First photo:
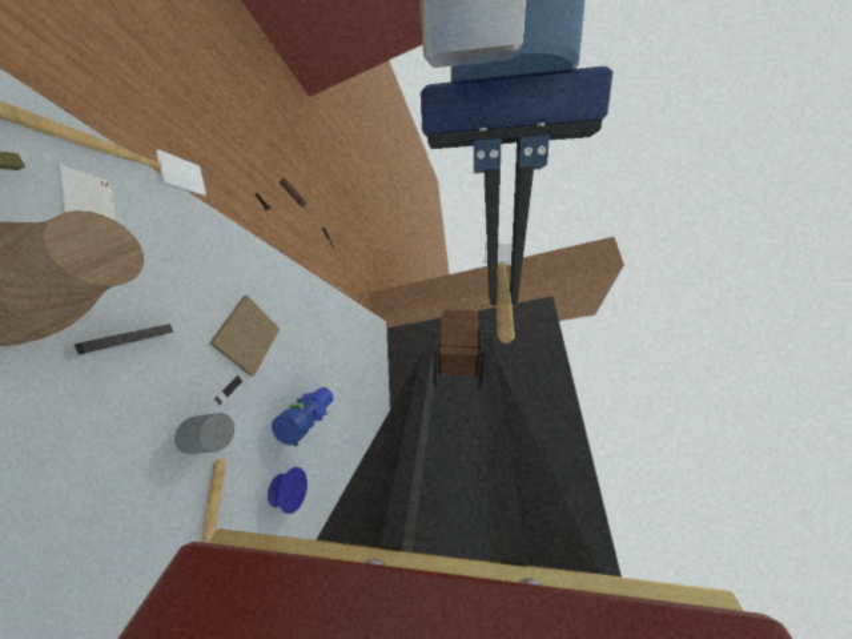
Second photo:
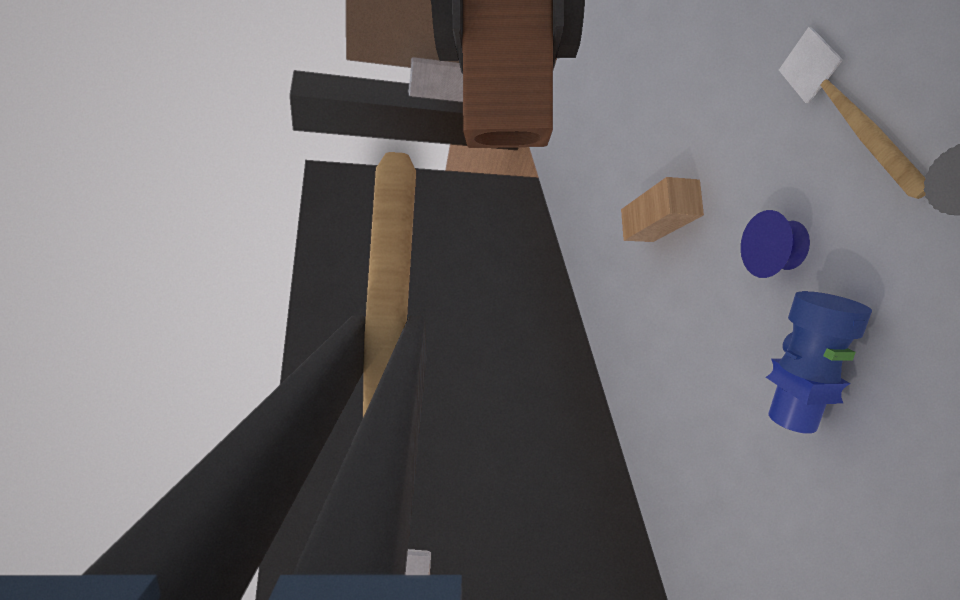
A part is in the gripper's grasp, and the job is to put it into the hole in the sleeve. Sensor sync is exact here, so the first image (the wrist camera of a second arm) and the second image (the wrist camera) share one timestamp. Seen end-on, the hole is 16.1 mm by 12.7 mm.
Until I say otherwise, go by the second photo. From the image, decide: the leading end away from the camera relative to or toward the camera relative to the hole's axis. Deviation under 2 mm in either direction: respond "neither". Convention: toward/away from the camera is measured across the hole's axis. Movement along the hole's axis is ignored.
Away
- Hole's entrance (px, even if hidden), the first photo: [459, 321]
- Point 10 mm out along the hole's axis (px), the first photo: [459, 313]
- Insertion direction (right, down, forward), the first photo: [-0.11, 0.52, -0.85]
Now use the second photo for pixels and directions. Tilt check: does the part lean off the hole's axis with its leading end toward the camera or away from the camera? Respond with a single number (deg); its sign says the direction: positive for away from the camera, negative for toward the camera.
6
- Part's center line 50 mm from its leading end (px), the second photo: [384, 344]
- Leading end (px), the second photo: [397, 155]
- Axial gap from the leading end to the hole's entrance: 0.5 mm
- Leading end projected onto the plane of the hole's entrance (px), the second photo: [397, 153]
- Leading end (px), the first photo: [506, 340]
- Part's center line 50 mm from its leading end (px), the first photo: [503, 295]
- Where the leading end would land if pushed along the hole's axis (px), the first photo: [506, 340]
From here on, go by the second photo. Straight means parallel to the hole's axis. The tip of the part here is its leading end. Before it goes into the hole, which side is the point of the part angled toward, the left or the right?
It's angled toward the right.
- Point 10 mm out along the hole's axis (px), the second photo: [507, 181]
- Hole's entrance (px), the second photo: [507, 138]
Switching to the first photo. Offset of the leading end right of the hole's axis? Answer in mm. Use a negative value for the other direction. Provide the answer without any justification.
27.2
